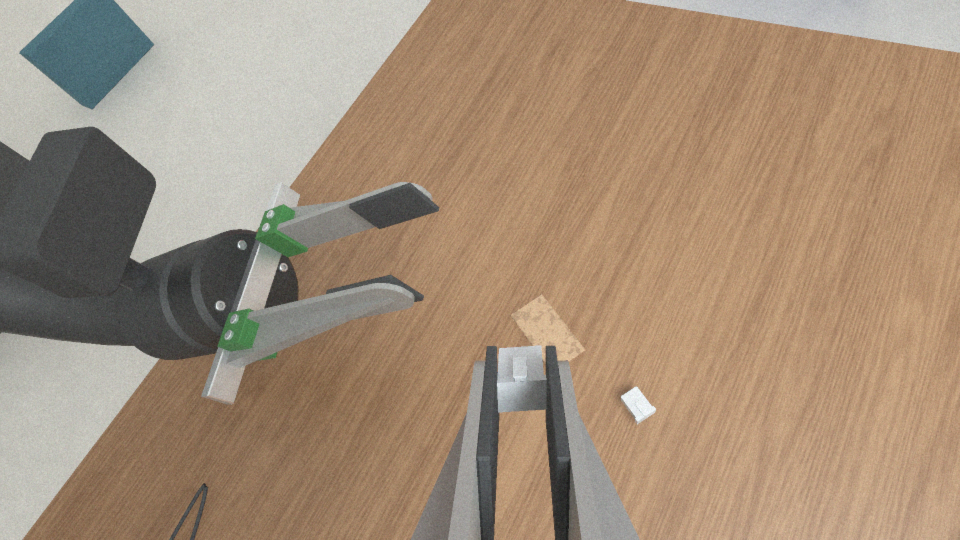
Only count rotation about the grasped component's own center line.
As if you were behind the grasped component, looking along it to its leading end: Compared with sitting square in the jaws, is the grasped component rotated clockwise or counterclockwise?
Counterclockwise
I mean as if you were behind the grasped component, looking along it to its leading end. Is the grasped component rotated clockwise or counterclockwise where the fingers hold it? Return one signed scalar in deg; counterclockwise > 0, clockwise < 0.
+4
